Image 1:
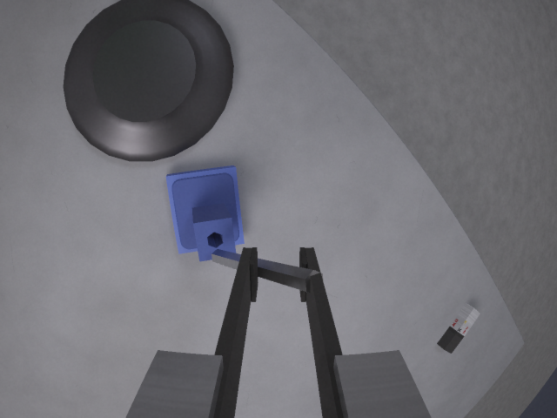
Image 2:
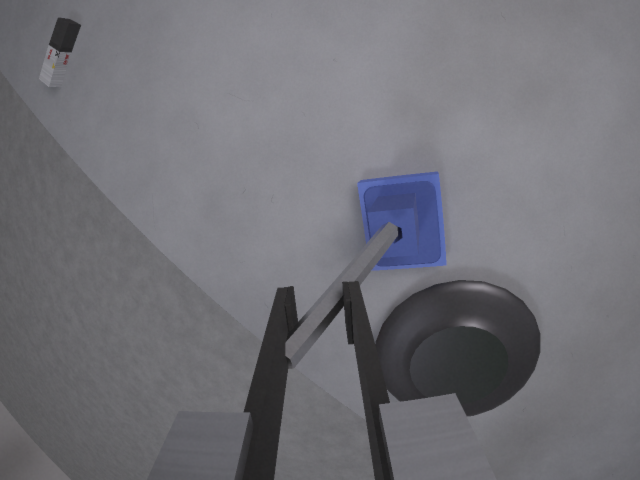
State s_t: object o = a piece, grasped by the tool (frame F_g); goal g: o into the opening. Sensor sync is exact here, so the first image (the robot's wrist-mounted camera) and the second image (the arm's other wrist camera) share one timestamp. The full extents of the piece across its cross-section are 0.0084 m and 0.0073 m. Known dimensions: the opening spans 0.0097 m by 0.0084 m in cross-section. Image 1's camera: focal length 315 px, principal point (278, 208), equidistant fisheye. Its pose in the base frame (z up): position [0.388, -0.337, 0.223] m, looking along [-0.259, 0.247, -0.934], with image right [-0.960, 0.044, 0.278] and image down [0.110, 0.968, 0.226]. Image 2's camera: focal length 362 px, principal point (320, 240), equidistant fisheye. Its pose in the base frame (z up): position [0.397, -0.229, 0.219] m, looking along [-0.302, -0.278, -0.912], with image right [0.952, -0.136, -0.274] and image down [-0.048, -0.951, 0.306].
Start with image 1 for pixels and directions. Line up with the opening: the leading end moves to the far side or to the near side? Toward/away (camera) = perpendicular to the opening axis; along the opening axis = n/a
near side
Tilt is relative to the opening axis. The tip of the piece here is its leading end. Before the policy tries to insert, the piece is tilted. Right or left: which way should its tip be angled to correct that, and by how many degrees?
Right, 20 degrees
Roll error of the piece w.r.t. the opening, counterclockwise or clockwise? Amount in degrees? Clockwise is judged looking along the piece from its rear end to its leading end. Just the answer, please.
clockwise, 3 degrees
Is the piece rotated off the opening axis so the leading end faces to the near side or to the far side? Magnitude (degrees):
far side, 10 degrees
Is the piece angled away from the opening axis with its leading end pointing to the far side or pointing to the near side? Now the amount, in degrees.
far side, 10 degrees
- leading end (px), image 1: (218, 256)
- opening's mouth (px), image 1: (215, 240)
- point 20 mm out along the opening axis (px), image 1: (218, 252)
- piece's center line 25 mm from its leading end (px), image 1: (238, 262)
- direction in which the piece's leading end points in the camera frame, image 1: [-0.55, 0.02, 0.84]
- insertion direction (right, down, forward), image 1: [-0.28, -0.23, 0.93]
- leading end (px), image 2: (390, 230)
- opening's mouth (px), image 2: (393, 233)
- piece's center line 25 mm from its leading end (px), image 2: (365, 260)
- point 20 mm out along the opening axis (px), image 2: (389, 247)
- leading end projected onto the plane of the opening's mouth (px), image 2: (392, 223)
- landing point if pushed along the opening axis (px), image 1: (216, 248)
